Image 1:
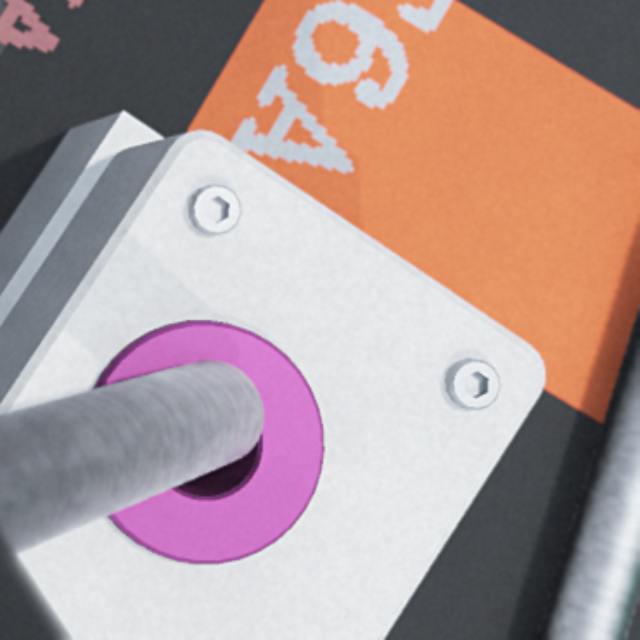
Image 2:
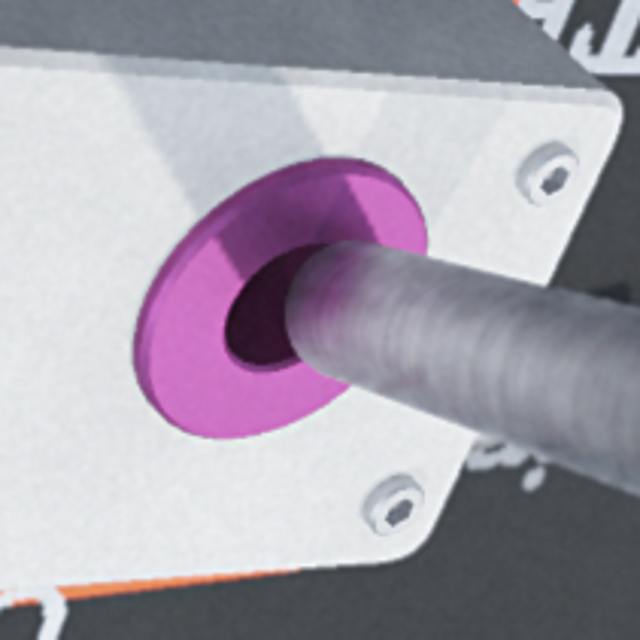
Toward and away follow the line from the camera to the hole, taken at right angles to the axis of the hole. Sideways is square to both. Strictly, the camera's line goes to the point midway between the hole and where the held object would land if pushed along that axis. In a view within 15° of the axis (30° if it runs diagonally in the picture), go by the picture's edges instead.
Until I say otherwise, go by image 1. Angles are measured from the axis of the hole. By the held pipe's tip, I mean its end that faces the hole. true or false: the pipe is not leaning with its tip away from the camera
false
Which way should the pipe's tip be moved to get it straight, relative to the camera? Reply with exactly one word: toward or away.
toward
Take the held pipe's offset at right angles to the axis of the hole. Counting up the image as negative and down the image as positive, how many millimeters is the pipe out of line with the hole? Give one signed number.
-2.5 mm
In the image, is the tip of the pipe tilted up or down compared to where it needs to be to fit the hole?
up
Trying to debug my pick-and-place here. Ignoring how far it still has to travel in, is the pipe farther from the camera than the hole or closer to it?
Closer
